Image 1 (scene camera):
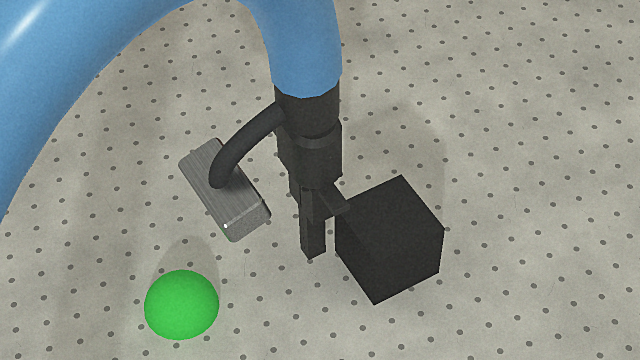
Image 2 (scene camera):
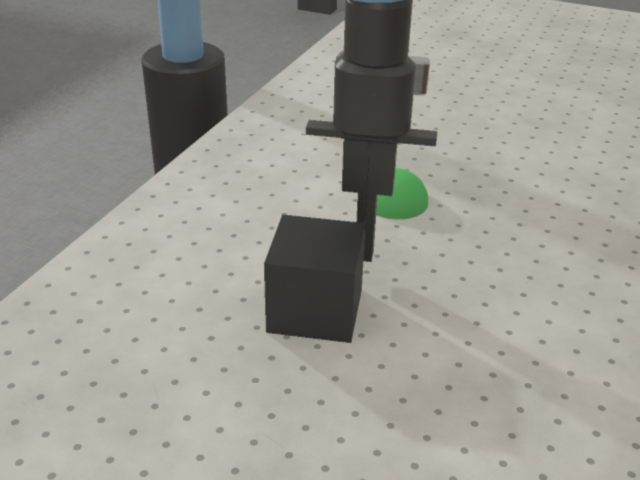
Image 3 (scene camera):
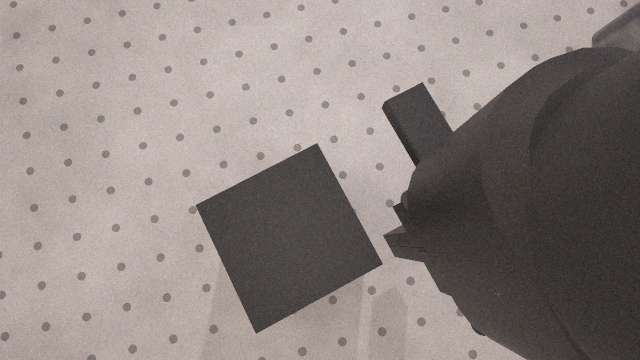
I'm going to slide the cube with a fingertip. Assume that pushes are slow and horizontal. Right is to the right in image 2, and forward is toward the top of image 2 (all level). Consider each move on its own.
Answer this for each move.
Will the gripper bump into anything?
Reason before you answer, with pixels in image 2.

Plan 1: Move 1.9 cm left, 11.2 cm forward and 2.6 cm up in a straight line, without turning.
Path of the gripper's tip: (364, 255) to (336, 150)
Height above the table: 1.6 cm to 4.1 cm
Nothing is in the way.
Answer: No

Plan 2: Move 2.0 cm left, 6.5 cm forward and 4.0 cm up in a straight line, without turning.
Path of the gripper's tip: (364, 255) to (337, 163)
Height above the table: 1.6 cm to 5.5 cm
Nothing is in the way.
Answer: No

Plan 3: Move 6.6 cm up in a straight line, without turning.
Path of the gripper's tip: (364, 255) to (368, 177)
Height above the table: 1.6 cm to 8.2 cm
Nothing is in the way.
Answer: No
